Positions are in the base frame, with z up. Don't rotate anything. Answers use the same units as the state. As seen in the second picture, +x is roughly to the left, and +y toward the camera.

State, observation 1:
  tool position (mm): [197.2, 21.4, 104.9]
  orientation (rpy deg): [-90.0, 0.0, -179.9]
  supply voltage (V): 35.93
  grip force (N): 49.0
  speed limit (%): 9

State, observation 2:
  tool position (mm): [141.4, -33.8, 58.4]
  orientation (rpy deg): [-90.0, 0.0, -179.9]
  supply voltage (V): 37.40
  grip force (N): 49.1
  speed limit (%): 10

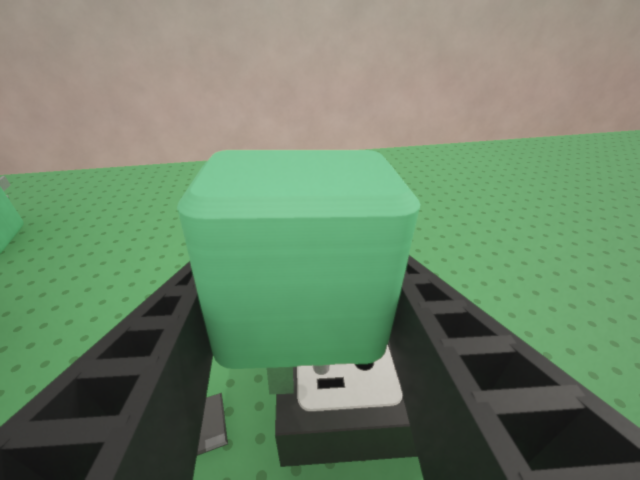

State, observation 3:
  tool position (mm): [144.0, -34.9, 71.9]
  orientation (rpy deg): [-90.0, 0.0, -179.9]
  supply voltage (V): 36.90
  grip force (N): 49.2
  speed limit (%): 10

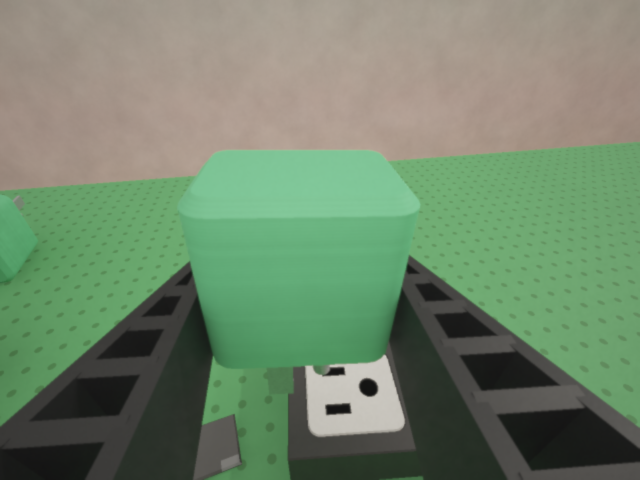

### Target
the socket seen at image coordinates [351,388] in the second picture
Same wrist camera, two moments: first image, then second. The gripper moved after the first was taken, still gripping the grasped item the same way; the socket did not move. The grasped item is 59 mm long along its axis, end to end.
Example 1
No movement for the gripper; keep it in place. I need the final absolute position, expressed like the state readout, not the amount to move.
[144.0, -34.9, 71.9]
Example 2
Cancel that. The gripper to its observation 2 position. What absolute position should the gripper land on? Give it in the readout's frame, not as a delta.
[141.4, -33.8, 58.4]
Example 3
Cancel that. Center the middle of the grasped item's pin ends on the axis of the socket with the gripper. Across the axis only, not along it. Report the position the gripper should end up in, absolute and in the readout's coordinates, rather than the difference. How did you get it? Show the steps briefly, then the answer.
Now at [144.0, -34.9, 71.9]
Move by [-16.4, -4.4, 0.0]
x: 144.0 - 16.4 = 127.6
y: -34.9 - 4.4 = -39.3
z: 71.9 + 0.0 = 71.9
So: [127.6, -39.3, 71.9]
